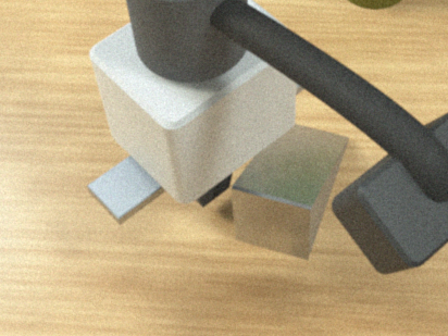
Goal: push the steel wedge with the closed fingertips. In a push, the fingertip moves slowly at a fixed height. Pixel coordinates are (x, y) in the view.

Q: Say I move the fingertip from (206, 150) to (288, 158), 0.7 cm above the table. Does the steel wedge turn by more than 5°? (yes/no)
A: yes

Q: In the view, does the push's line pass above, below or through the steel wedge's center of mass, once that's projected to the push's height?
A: Above it

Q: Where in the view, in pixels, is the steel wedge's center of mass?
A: (287, 188)

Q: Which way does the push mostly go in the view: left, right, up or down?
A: right
